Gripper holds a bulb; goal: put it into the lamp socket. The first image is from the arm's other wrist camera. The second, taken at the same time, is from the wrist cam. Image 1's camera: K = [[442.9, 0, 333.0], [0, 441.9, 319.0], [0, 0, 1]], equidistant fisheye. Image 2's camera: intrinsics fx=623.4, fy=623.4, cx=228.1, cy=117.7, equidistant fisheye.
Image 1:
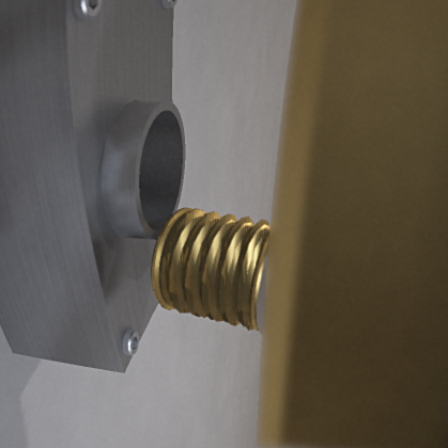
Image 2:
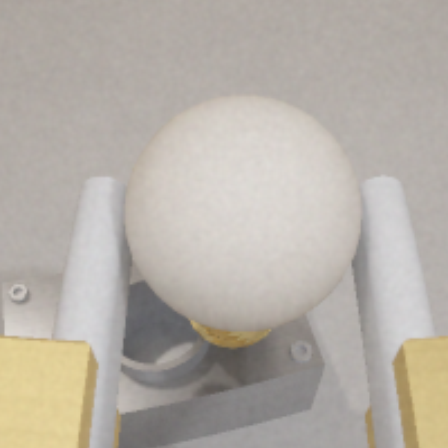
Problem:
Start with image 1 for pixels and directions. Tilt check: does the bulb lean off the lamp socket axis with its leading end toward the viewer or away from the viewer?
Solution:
away
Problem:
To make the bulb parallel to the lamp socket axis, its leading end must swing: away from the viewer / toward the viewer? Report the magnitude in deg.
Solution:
toward, 10°
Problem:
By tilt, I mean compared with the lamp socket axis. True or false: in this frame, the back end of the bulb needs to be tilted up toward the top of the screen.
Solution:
True
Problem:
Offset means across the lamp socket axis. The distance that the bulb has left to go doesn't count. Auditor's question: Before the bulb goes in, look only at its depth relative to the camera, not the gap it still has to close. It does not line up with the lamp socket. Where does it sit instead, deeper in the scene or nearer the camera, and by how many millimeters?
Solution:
Deeper in the scene, 8.8 mm
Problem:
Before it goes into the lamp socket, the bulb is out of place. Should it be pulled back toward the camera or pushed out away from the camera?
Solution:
Pulled back
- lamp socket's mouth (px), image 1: (163, 170)
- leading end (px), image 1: (176, 257)
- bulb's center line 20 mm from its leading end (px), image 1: (251, 273)
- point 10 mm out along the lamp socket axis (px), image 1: (205, 172)
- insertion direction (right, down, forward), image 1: [-0.99, -0.11, -0.06]
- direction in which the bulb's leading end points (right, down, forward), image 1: [-0.97, -0.22, 0.10]
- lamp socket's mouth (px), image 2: (153, 319)
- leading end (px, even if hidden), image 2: (231, 305)
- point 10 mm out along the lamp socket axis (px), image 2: (149, 301)
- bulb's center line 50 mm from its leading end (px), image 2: (241, 225)
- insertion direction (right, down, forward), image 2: [0.00, 0.73, 0.68]
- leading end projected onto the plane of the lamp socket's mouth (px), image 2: (231, 309)
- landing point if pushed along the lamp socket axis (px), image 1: (167, 256)
